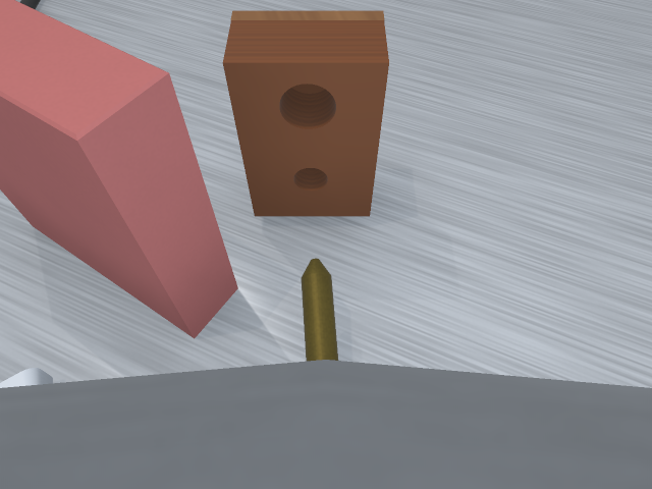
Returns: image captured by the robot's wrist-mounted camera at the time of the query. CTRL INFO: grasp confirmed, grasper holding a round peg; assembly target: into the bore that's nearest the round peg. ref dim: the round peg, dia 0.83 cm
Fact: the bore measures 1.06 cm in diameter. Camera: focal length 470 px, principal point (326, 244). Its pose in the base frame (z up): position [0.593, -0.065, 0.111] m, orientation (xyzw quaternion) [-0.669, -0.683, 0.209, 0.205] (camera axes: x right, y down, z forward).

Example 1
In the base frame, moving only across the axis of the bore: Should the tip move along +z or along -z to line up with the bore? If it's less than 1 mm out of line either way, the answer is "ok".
ok
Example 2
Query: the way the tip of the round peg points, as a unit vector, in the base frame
[-0.96, -0.10, 0.26]
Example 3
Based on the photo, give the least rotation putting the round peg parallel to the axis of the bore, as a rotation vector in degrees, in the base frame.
[0, -15, -4]
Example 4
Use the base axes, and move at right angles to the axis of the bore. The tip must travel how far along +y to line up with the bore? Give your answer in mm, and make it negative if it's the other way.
-1.7
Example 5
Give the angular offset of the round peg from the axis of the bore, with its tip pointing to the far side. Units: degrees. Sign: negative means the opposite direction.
-15
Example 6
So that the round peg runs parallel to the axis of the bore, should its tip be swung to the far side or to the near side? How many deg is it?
far side, 15°
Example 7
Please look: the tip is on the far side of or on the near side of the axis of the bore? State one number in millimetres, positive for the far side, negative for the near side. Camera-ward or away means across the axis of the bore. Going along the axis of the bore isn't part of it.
-0.1
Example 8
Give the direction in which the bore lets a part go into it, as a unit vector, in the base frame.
[-1.00, -0.02, 0.00]
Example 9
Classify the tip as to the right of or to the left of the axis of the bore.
right
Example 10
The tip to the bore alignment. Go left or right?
left
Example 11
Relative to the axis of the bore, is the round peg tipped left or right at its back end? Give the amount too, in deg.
right, 5°
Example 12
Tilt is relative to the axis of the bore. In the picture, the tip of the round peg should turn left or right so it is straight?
right
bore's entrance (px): (310, 179)
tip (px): (315, 259)
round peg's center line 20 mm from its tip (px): (320, 332)
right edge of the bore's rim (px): (327, 180)
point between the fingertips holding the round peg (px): (326, 400)
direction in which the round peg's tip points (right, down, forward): [-0.08, -0.94, 0.32]
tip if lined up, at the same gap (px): (308, 259)
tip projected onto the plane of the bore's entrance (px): (316, 179)
